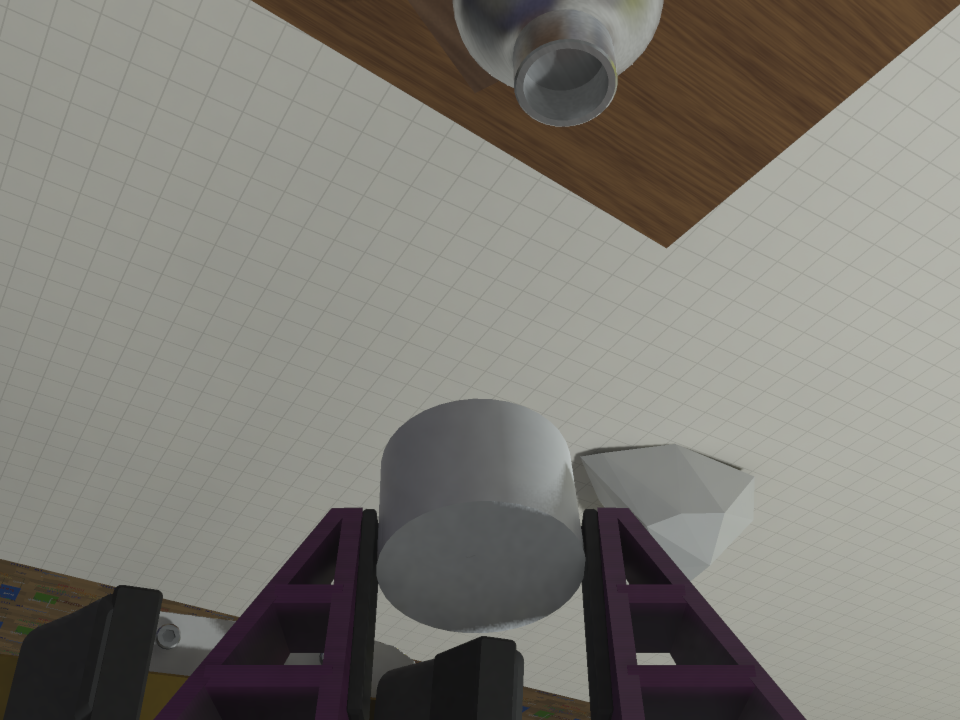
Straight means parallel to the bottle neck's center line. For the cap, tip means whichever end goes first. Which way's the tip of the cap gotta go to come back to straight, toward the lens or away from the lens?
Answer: Toward
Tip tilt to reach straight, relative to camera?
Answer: 9° toward the camera.
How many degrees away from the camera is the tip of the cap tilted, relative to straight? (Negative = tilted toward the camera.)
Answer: 9°
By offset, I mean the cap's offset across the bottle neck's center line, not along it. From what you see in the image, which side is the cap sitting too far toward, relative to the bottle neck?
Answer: The left
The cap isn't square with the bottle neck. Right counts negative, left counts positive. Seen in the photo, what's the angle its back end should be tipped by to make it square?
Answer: 3°
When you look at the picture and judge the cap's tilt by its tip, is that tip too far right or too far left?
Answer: The tip is too far left.
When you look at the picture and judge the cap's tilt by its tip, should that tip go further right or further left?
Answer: The tip should go further right.
